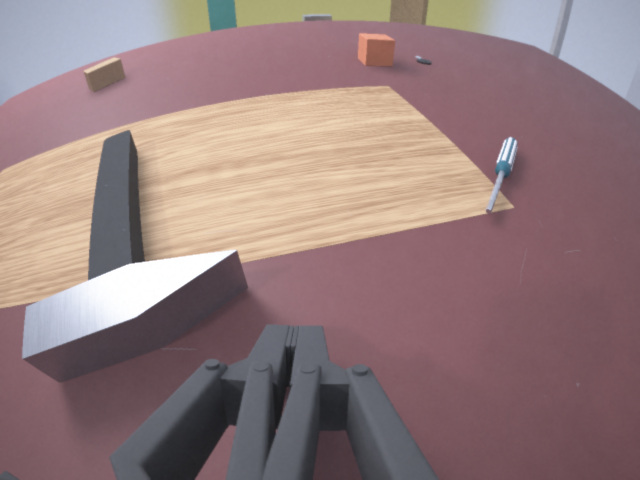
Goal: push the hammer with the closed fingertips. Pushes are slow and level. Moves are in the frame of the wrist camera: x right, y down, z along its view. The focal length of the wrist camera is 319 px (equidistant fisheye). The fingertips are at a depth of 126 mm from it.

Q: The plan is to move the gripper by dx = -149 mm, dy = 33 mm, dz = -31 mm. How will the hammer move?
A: It slides along with almost no turn.

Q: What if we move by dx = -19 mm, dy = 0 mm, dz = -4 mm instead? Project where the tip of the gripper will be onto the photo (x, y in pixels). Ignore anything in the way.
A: (248, 346)
